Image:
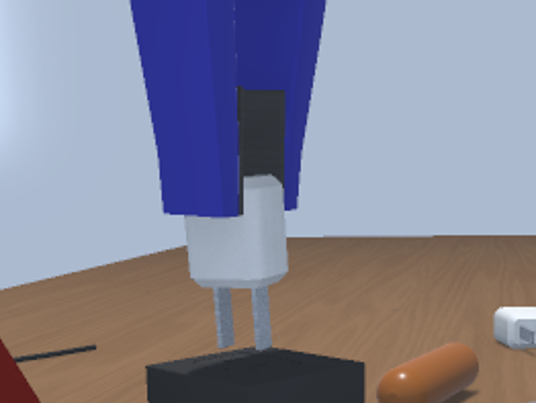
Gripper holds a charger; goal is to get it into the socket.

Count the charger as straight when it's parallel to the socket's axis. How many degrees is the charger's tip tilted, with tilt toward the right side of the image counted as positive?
3°
